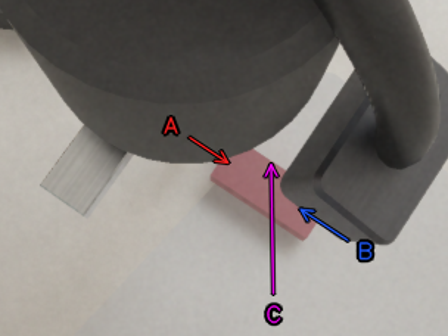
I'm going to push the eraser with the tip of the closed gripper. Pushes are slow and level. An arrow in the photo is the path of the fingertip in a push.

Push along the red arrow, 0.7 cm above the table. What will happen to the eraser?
It slides along with almost no turn.
